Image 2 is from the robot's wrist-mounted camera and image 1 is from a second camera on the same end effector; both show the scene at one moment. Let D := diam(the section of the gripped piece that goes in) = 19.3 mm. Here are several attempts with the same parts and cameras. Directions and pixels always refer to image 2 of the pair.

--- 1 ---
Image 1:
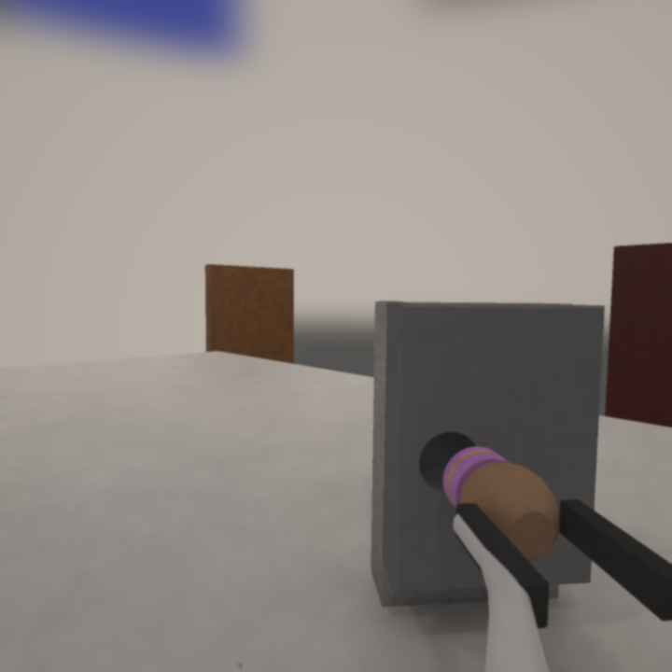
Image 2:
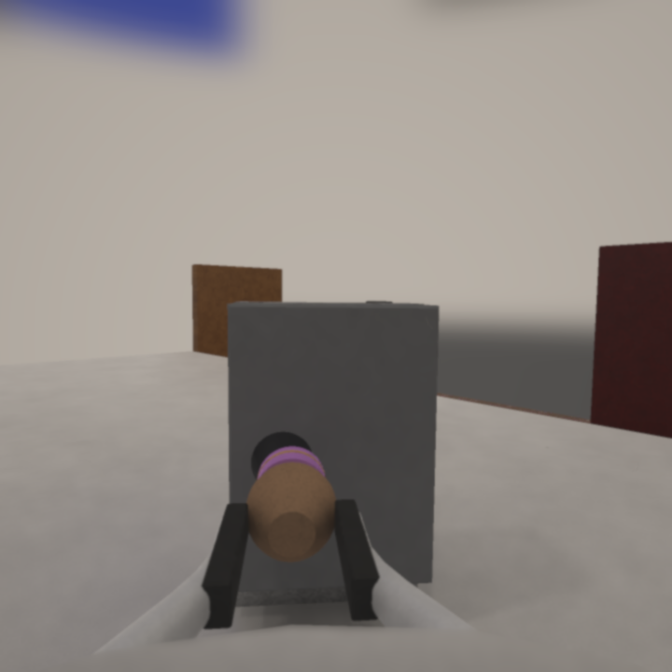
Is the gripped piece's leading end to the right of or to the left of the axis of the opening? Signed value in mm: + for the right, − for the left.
3

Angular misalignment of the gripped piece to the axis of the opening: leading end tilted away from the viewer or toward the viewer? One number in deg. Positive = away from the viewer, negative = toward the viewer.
1
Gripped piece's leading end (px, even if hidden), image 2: (291, 473)
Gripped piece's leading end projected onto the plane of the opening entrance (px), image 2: (291, 462)
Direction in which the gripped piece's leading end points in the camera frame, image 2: [-0.09, -0.07, 0.99]

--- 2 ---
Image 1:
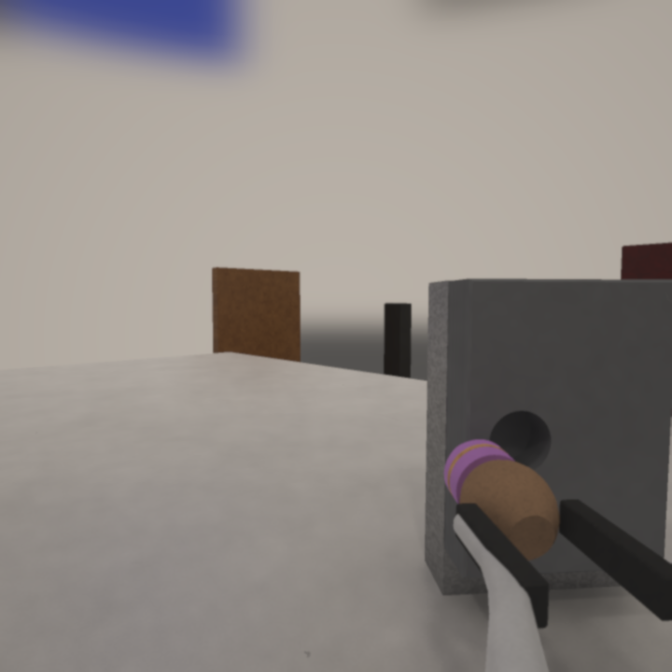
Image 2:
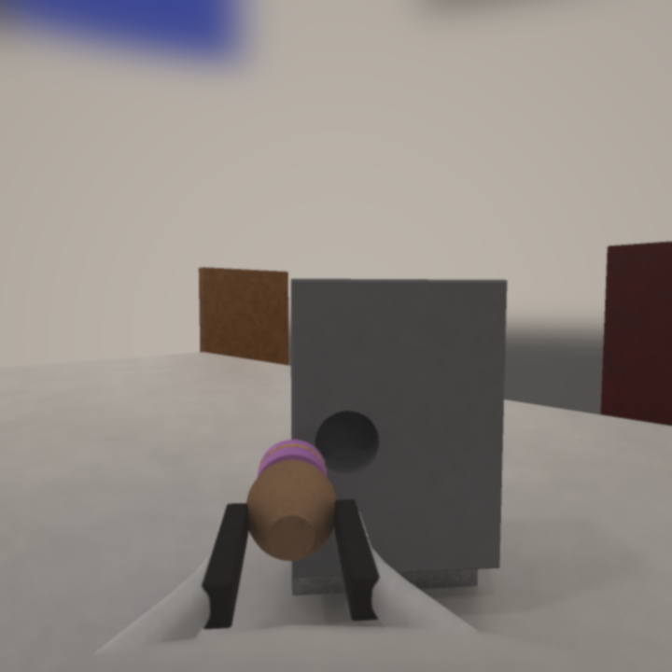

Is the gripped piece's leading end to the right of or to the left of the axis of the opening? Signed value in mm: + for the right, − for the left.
-17

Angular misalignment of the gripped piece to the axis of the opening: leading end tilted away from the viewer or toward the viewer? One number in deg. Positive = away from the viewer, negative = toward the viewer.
-5
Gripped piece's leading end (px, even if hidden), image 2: (292, 464)
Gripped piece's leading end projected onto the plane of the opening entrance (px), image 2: (292, 460)
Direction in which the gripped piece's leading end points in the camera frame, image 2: [-0.08, -0.16, 0.98]
